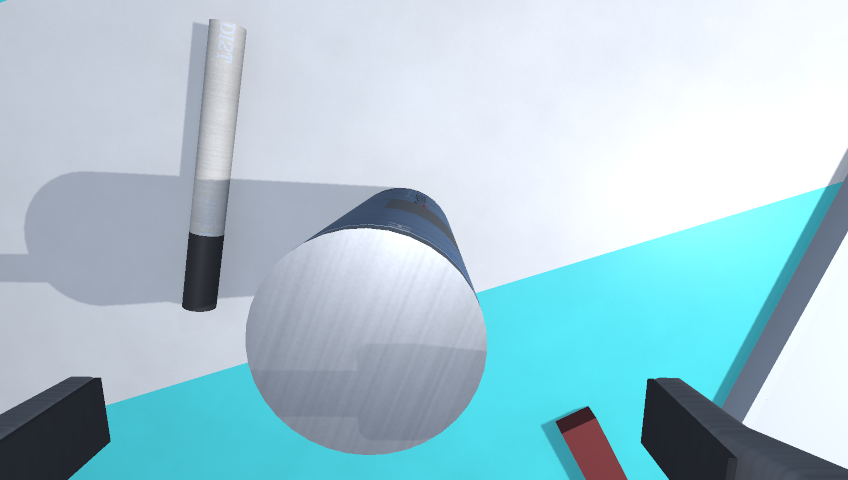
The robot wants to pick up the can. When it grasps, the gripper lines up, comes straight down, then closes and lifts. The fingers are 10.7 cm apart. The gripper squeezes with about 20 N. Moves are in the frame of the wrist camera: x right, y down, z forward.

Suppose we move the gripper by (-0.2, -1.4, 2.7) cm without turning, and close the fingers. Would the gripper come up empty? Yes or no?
No
